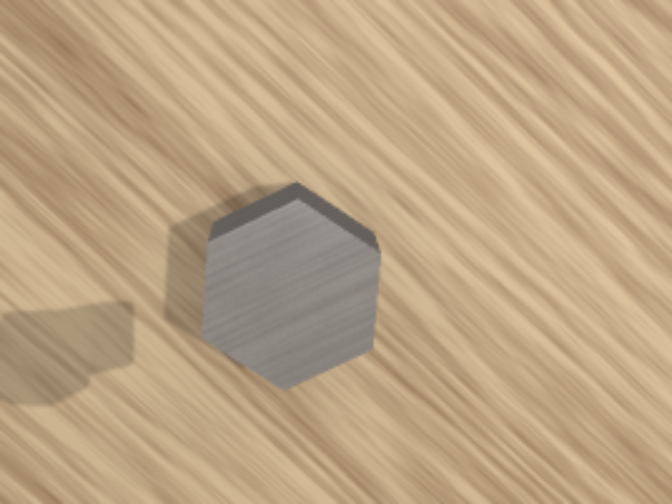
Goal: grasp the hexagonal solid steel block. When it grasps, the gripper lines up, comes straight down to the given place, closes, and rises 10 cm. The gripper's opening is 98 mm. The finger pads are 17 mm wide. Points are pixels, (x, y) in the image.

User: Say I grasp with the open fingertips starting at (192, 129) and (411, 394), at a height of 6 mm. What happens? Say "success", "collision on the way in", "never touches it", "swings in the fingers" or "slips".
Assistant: success
